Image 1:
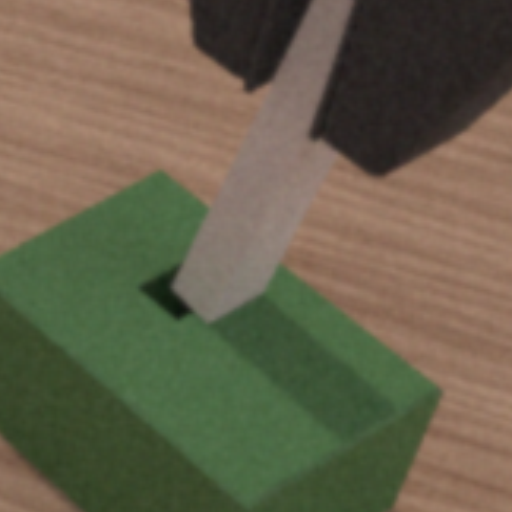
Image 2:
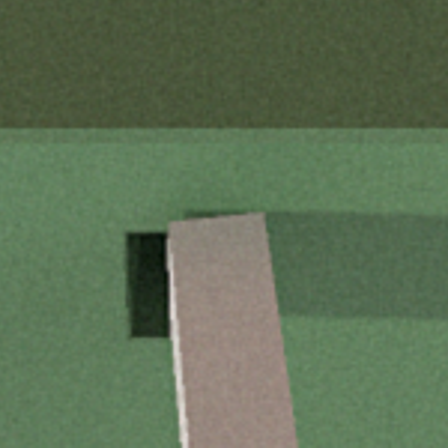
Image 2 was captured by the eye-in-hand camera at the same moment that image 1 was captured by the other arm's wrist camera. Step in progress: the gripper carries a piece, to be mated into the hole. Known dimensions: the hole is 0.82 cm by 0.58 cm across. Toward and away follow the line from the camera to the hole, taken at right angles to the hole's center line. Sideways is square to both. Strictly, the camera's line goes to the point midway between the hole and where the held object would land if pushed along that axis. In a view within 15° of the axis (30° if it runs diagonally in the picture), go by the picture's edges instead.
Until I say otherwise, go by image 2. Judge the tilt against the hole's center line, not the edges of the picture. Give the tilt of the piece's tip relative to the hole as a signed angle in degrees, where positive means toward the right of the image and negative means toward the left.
-7.4°
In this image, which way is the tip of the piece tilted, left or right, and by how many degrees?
Left, 7.4 degrees
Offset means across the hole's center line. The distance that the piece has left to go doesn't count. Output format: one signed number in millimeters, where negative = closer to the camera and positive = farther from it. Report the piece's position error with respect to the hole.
-2
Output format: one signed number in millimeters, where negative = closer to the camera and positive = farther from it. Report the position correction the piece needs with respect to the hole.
2
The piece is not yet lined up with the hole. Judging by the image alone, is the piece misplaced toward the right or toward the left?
Toward the right
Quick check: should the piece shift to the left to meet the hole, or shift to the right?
It should shift to the left.
